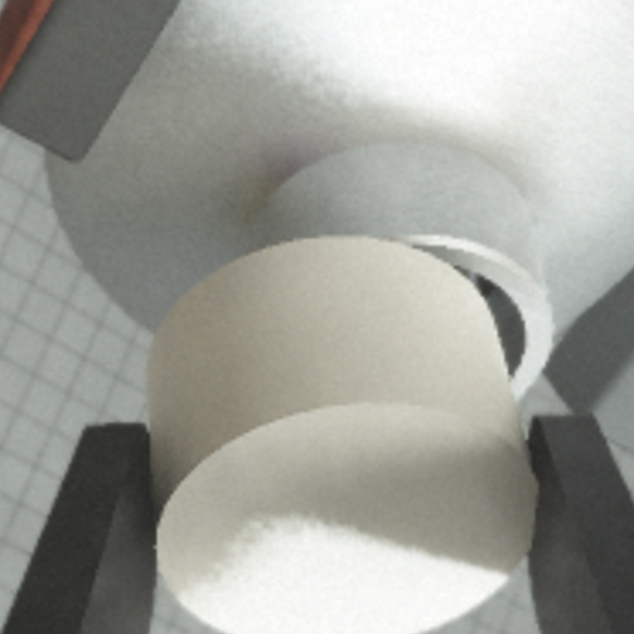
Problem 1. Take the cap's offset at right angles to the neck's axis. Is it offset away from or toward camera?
Toward
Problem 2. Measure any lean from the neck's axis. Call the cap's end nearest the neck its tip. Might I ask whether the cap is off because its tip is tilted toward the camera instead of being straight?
No
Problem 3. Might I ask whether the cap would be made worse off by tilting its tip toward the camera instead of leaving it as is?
No
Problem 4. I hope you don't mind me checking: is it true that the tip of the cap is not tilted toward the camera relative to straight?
Yes
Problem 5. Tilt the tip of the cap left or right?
Right
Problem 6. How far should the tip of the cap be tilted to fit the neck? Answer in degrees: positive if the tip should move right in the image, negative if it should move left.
+3°
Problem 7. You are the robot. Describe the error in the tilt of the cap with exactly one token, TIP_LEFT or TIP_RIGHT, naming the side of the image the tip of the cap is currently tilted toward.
TIP_LEFT
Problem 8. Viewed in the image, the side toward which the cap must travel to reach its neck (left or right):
Right
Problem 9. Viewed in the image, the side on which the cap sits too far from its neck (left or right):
Left
